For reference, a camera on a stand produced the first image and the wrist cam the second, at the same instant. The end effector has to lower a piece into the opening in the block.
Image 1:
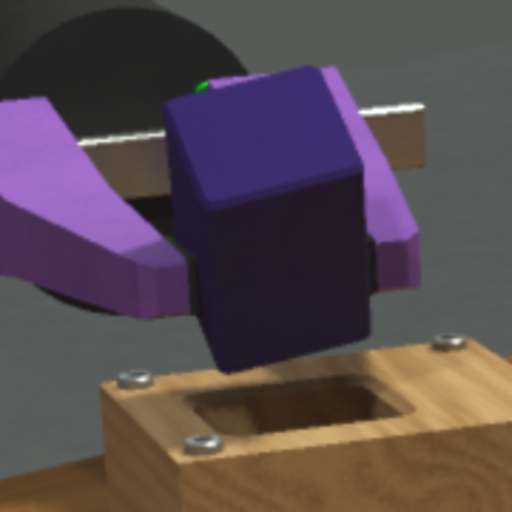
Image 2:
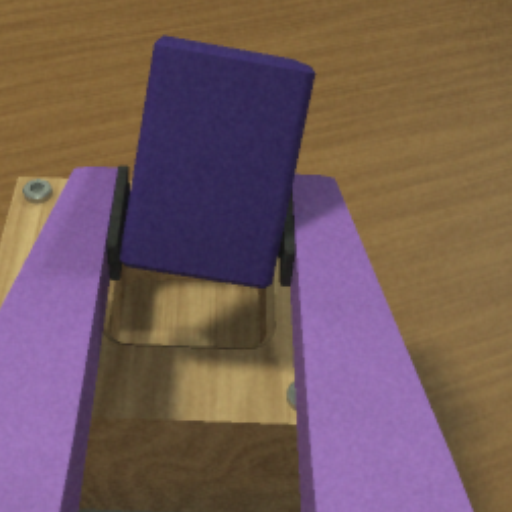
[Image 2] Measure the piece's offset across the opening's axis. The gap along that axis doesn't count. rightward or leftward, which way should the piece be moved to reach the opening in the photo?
leftward

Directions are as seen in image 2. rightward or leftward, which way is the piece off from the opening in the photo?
rightward

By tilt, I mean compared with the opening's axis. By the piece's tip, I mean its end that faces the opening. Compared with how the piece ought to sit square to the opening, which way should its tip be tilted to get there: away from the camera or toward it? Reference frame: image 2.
Away from the camera

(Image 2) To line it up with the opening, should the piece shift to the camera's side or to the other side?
the other side

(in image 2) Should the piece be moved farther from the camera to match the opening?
Yes

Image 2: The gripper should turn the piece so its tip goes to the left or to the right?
So the tip goes to the right.
